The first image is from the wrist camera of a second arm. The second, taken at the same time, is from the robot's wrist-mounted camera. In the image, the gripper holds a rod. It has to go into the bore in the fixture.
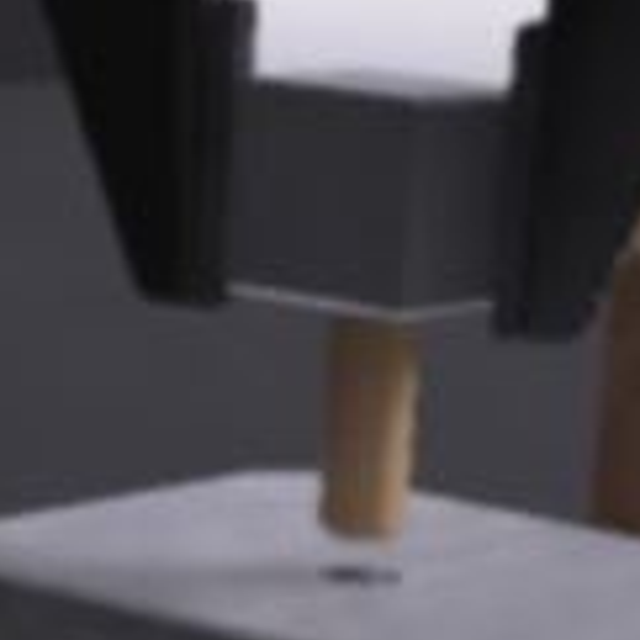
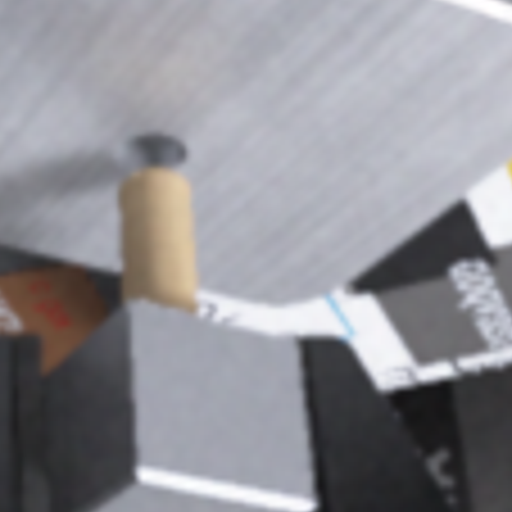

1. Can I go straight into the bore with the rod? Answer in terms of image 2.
Yes. It's lined up and straight, so push it straight in.
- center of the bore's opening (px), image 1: (356, 575)
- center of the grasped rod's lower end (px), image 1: (360, 536)
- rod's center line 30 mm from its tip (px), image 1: (388, 99)
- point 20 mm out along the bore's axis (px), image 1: (377, 287)
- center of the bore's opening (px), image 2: (150, 155)
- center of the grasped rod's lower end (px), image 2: (153, 181)
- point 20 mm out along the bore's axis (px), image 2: (165, 363)
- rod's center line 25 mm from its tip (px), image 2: (170, 452)
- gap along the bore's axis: 2.7 mm
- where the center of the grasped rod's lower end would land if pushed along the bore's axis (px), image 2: (151, 154)
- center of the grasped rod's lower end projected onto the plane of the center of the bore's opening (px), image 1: (357, 575)
